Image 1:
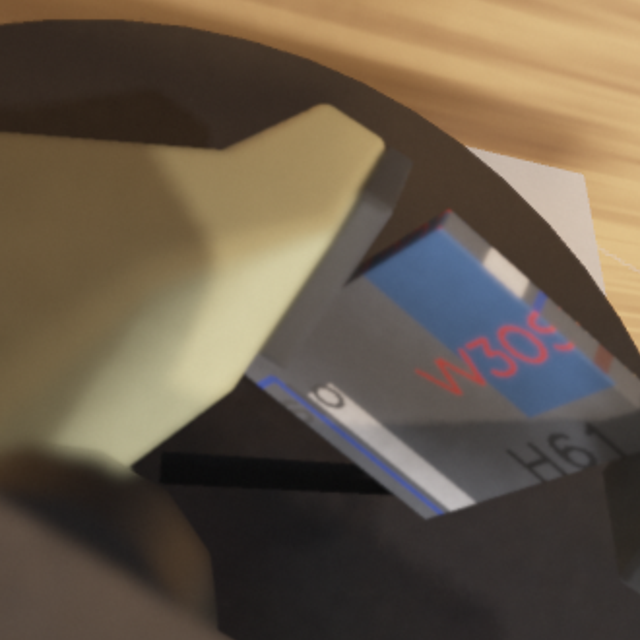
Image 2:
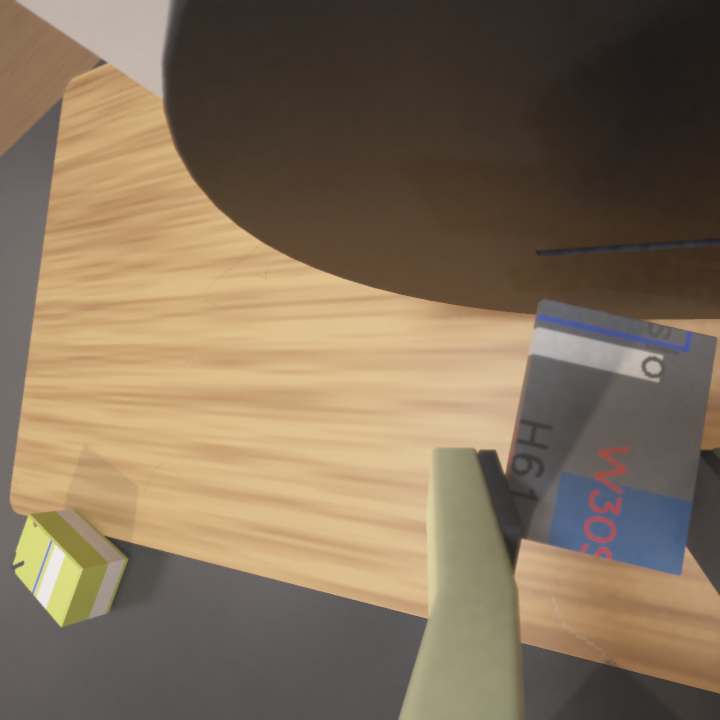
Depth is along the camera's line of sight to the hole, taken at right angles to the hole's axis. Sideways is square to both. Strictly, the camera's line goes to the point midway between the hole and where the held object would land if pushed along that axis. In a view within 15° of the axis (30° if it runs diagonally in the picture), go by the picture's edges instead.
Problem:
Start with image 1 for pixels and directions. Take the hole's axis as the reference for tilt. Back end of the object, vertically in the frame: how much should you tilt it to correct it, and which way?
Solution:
4.1°, up
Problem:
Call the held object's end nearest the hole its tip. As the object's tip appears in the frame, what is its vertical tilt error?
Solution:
Tip tilted up
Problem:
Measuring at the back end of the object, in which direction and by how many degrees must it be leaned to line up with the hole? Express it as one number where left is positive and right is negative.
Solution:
+6.7°
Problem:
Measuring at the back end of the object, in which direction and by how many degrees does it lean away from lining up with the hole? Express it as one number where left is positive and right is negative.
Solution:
-6.7°
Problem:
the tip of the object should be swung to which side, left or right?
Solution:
right
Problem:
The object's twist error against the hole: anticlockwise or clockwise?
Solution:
The twist error is clockwise.
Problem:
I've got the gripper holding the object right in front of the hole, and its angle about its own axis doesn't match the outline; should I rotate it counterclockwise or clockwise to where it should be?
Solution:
Rotate it 29.8° counterclockwise.
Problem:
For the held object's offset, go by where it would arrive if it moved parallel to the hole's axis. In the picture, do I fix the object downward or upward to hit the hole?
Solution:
Fix it downward in the picture.
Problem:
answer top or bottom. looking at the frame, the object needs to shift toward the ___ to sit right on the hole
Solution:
bottom
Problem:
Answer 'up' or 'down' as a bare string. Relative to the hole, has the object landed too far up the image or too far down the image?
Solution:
up
